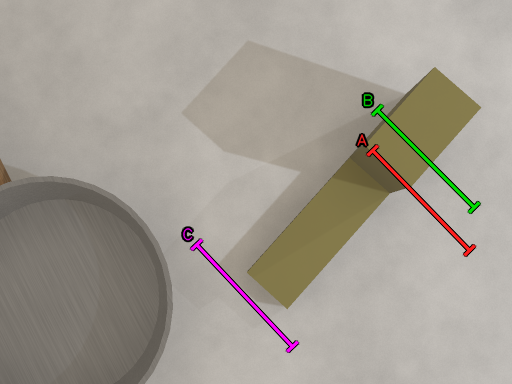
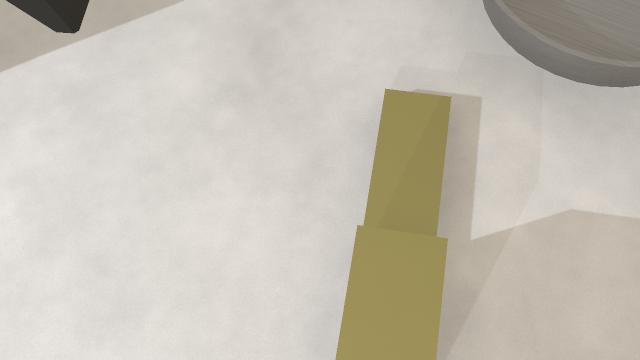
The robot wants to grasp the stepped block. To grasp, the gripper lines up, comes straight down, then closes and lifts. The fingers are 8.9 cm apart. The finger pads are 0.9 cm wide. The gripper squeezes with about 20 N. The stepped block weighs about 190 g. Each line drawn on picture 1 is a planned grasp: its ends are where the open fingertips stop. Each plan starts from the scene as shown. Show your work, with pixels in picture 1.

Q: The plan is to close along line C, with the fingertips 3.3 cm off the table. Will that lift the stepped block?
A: Open fingertips: [196, 244] and [292, 346]
Way in: clear.
Between the pads: nothing. They close 11.0 cm to the side of it.
Answer: No

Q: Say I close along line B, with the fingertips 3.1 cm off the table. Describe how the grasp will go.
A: Open fingertips: [377, 110] and [474, 207]
Way in: clear.
The fingers overlap it by 3.8 cm from their tips.
Width at the pads: 3.7 cm
Once gripped, the pads press on it head-on.
Weight: about 190 g
Center of mass: [386, 159], 1.8 cm horizontally from the middle of where it's gripped
The pads can hold that.
Answer: It's held firmly, and lifts cleanly.
